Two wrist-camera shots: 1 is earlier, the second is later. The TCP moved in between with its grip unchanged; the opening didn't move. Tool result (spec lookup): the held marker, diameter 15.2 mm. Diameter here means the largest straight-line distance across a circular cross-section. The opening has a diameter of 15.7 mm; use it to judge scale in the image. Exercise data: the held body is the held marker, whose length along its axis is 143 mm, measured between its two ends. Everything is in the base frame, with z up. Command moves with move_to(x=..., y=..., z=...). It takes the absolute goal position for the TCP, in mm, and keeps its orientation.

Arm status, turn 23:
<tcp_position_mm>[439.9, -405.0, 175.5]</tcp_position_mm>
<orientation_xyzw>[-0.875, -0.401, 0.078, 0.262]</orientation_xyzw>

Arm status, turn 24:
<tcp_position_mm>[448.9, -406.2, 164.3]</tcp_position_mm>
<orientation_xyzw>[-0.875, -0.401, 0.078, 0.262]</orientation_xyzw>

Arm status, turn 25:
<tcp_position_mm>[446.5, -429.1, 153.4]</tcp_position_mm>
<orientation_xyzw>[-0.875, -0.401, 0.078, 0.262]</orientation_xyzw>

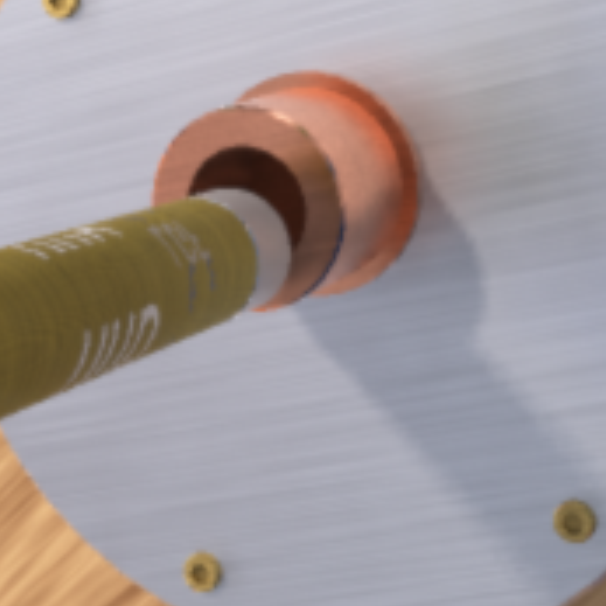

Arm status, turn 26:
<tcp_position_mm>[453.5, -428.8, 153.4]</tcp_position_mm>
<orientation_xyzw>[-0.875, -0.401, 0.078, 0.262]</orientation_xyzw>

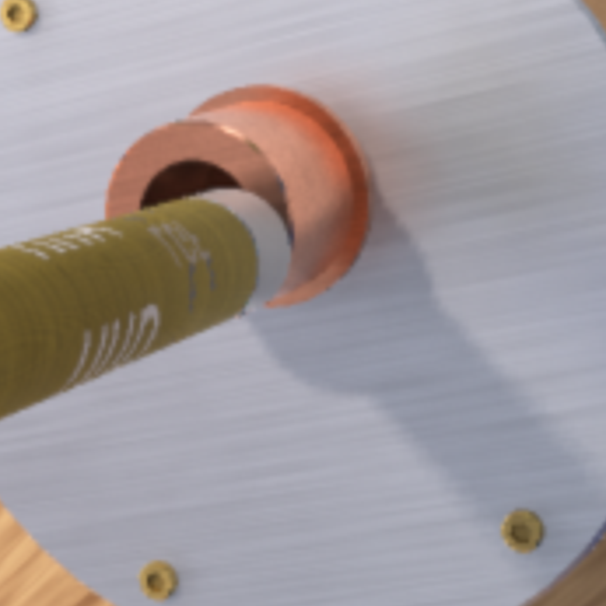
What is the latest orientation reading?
[-0.875, -0.401, 0.078, 0.262]
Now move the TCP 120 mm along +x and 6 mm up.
move_to(x=573.5, y=-428.8, z=159.4)
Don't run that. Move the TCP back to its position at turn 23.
move_to(x=439.9, y=-405.0, z=175.5)
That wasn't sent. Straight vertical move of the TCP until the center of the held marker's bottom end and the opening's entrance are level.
move_to(x=453.5, y=-428.8, z=152.6)
